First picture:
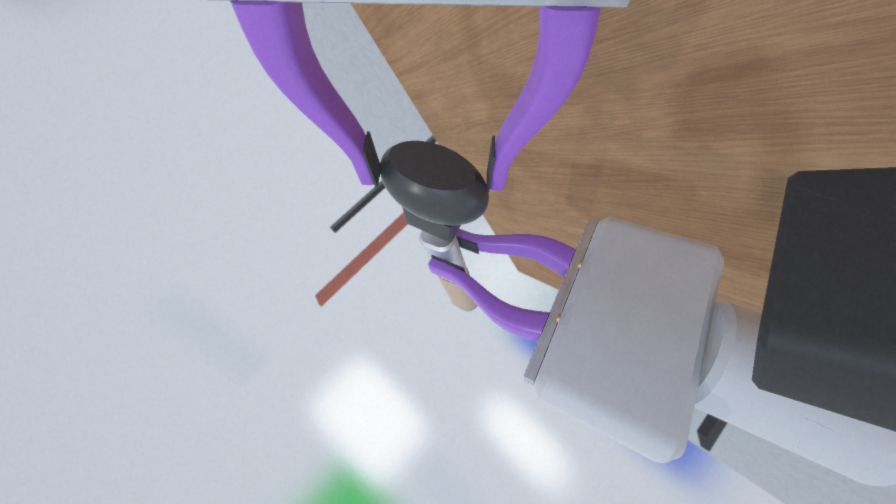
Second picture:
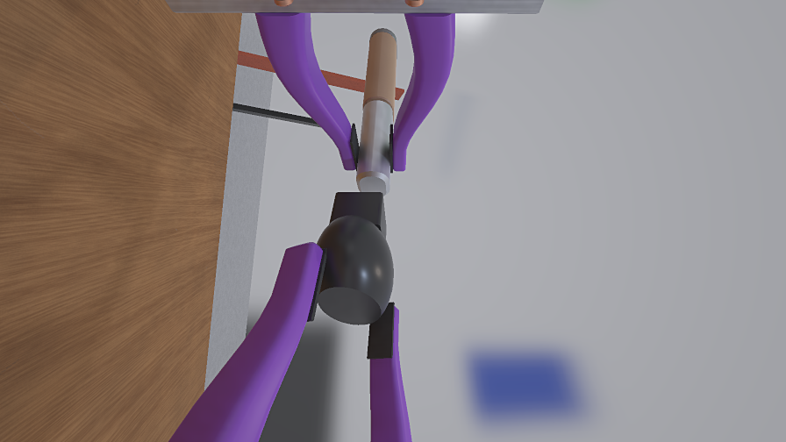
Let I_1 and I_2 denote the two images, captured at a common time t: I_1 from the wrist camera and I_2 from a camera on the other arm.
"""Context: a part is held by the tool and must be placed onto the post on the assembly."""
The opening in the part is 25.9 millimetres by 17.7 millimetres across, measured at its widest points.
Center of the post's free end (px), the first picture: (436, 236)
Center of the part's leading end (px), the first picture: (436, 218)
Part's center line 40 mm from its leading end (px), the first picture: (432, 176)
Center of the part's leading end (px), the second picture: (363, 212)
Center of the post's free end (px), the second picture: (373, 188)
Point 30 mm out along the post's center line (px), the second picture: (369, 242)
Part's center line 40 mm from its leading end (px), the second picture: (353, 288)
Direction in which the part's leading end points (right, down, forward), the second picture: [0.04, -0.80, 0.60]
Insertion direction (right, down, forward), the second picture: [0.03, -0.91, 0.41]
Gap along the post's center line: 15.1 mm
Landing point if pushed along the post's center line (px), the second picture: (365, 185)
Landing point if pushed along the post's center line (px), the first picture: (442, 232)
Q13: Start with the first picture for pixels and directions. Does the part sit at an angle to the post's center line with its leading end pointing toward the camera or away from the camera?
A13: Away
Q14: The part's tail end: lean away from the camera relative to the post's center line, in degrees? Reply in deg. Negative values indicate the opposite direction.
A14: -9
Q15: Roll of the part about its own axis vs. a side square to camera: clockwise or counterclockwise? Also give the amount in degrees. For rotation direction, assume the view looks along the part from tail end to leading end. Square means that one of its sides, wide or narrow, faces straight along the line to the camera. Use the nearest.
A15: Clockwise, 32 degrees
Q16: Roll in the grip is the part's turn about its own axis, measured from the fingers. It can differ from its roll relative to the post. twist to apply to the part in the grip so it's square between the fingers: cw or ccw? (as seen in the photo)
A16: ccw
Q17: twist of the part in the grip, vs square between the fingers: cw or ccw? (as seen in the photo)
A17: cw
